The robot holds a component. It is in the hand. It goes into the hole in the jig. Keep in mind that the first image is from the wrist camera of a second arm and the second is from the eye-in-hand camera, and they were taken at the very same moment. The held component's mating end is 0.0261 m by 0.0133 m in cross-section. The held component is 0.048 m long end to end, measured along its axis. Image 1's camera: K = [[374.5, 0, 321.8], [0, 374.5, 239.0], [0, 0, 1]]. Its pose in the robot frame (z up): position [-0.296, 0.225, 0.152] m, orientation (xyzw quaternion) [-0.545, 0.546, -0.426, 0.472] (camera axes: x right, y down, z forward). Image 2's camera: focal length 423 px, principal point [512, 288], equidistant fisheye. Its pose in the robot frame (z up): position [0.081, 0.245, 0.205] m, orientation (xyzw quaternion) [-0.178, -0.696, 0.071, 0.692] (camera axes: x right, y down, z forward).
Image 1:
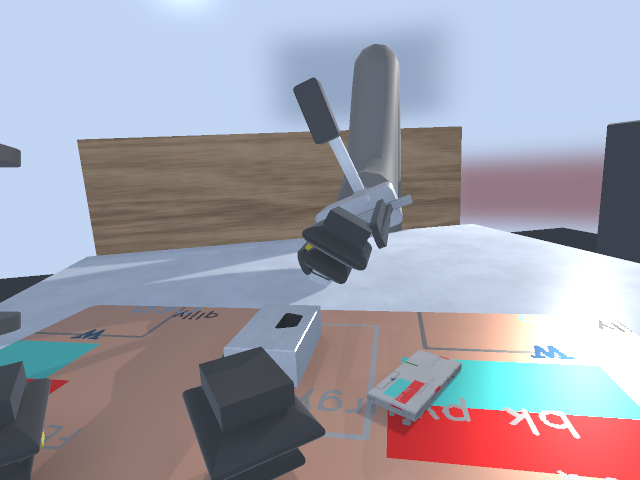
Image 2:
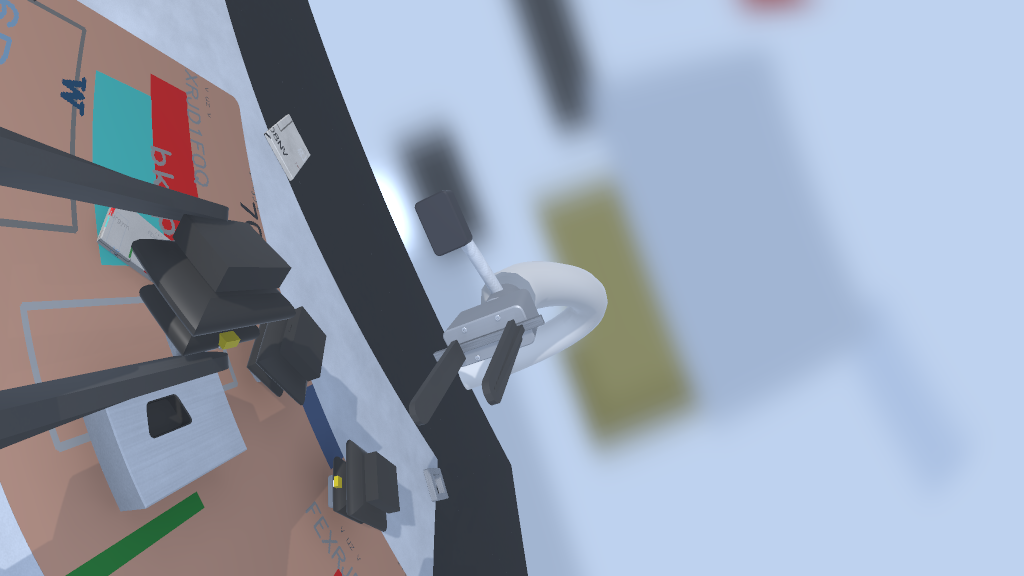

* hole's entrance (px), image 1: [290, 320]
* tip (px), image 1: [320, 278]
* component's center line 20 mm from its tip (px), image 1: [333, 254]
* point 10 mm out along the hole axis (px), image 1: [289, 307]
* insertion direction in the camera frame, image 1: [0.05, 0.98, 0.19]
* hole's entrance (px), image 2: [167, 414]
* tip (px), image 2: [188, 342]
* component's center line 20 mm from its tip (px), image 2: [207, 303]
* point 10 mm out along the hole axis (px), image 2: [179, 409]
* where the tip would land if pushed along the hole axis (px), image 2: [148, 363]
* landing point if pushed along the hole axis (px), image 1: [322, 320]
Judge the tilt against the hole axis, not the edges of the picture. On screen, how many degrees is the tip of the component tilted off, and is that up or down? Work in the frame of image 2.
31°, down
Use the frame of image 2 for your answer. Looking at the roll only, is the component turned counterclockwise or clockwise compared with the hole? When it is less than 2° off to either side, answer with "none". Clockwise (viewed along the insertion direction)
none
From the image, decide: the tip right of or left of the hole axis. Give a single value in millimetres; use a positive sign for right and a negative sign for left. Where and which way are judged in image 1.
22.8
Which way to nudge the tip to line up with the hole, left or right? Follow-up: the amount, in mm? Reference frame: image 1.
22.8 mm left
